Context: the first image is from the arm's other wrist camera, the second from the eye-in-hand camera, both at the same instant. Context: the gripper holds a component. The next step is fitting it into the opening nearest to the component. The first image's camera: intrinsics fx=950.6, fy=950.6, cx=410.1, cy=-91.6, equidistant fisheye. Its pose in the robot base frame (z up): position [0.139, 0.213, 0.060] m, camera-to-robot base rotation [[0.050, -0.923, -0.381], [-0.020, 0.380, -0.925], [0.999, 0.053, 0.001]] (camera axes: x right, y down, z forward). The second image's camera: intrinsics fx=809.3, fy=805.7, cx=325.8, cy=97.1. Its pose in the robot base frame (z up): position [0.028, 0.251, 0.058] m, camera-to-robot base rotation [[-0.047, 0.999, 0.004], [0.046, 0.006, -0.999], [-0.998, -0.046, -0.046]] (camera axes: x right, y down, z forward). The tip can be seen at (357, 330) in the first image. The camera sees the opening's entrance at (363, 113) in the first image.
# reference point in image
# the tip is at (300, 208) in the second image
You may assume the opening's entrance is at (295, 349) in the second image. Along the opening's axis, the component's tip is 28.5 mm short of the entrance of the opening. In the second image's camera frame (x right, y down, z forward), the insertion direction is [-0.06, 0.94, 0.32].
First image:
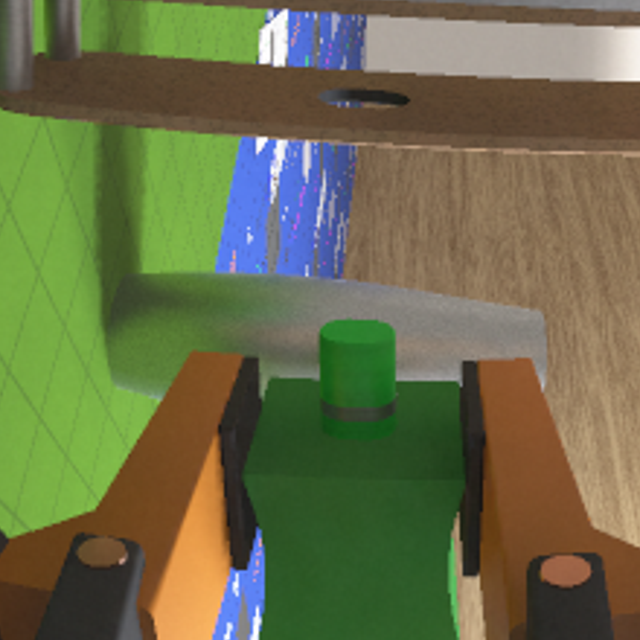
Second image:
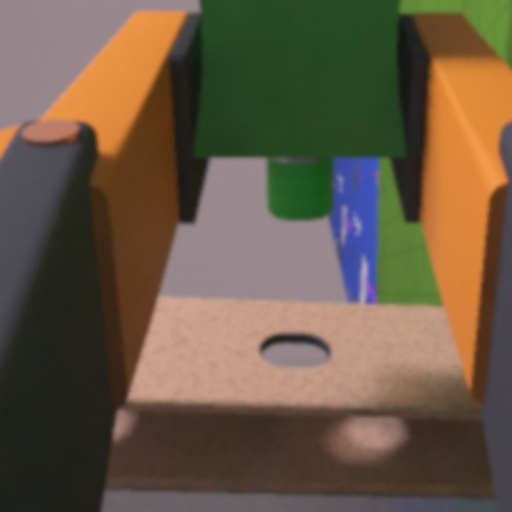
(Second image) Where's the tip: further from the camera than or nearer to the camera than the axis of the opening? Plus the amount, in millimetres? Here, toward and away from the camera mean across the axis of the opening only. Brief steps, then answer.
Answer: The second image: tip at (300, 208), opening at (295, 349)
The first image: tip at (357, 330), opening at (363, 113)
Let g be the gap along the axis, d the offset away from the second image's camera, and s the offset to the right in the second image
s ≈ -0.4 mm
In the second image it looks 20.3 mm out along the axis: 0.8 g + 0.59 d = 20.3
In the first image it looks 28.6 mm out along the axis: 0.96 g - 0.28 d = 28.6
Solving: g = 28.5 mm, d = -4.3 mm
Final answer: 4.3 mm nearer
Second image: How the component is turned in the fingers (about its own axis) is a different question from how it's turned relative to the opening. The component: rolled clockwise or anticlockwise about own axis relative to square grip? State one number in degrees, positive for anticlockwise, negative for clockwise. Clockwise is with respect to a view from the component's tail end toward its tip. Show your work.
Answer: Across its tip, its midline runs from (269, 209) to (331, 208)
Square in the fingers, that would run from (269, 209) to (331, 208)
So it's rolled about 0°
Final answer: 0
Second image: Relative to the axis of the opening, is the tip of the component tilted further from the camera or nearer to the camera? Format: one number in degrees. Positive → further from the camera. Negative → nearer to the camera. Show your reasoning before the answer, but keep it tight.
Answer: If it were straight, the component would be seen about 63° from end-on
It's seen about 60° from end-on
Its tail end leans 63 - 60 = 3° nearer to the camera, so its tip points further from the camera
Final answer: 3
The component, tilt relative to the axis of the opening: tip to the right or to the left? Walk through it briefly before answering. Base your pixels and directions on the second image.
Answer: Tip at (300, 208)
30 mm back along its center line: (300, 17)
If it were straight, that would be at (310, 15)
The difference has a component of 10.5 px to the left
At about 7.26 px/mm, that's 10.5 / 7.26 = 1.4 mm
Its tail end leans asin(1.4 / 30) = 3° that way, so its tip points to the right
Final answer: Right
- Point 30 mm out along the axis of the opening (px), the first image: (354, 324)
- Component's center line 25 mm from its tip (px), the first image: (360, 484)
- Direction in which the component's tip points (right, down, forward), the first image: [0.00, -1.00, -0.02]
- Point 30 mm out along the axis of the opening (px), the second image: (304, 187)
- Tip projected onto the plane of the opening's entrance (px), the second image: (291, 366)
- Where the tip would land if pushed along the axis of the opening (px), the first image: (366, 123)
